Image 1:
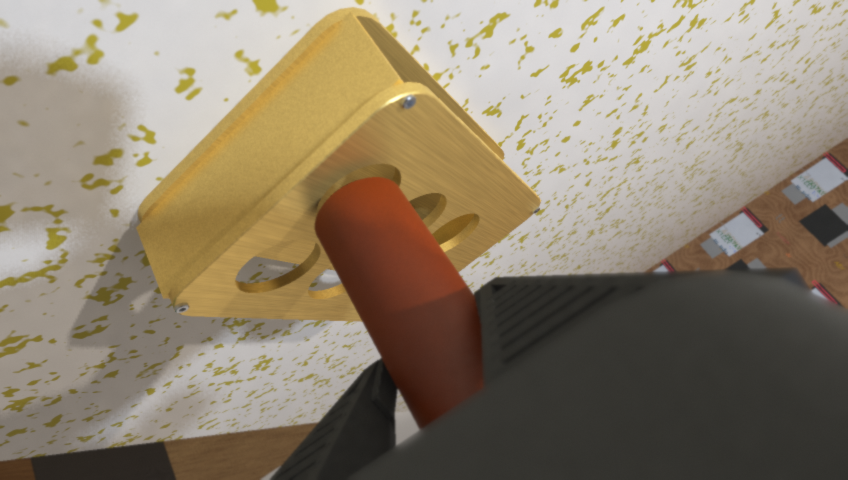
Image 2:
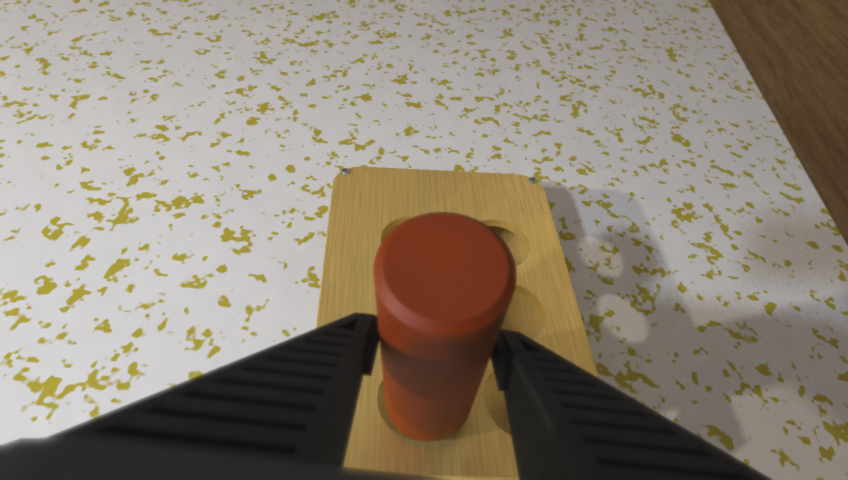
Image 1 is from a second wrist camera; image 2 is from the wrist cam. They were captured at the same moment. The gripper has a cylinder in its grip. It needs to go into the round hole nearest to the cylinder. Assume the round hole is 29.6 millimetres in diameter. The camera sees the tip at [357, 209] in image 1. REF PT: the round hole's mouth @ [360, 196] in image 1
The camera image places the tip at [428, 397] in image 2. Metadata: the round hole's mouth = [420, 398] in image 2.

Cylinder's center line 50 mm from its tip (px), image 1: [436, 338]
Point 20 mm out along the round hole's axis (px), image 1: [390, 246]
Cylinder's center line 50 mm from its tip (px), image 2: [436, 338]
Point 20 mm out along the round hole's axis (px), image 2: [425, 369]
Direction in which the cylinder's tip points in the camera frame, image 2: [-0.03, 0.56, 0.83]
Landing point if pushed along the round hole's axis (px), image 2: [427, 402]
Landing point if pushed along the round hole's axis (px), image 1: [351, 200]
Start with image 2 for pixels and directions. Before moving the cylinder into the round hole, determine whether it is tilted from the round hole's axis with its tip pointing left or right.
Right
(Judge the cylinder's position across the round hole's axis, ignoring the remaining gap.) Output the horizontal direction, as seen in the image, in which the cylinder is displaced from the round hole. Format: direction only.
right
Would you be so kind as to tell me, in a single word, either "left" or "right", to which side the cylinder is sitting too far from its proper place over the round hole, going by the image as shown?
right
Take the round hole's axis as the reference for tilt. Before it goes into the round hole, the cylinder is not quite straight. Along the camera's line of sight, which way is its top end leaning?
Toward the camera
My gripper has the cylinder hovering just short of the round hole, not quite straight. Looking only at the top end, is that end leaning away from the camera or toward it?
Toward the camera.
